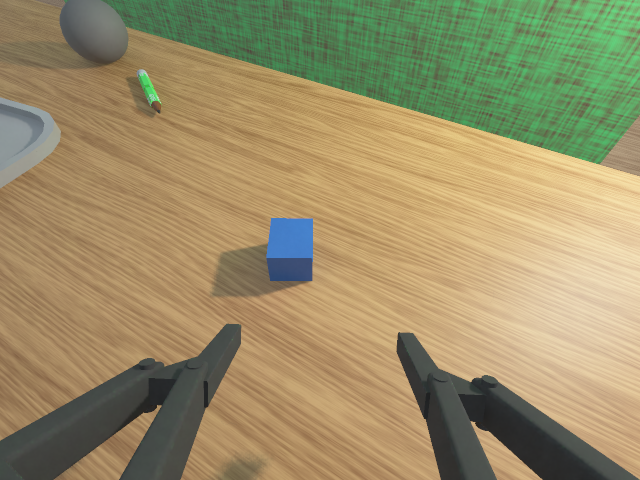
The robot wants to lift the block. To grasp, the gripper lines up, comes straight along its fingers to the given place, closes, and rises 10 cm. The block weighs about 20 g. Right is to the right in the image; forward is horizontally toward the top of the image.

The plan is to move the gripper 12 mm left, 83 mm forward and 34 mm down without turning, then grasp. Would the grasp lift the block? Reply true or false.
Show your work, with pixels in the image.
Open fingertips: (249, 236) and (350, 241)
Their height above the table: 16 mm
Way in: clear.
The fingers overlap it by 20 mm from their tips.
Width at the pads: 26 mm
Once gripped, the pads press on it head-on.
Weight: about 20 g
Center of mass: (291, 249)
The pads can hold that.
Answer: true
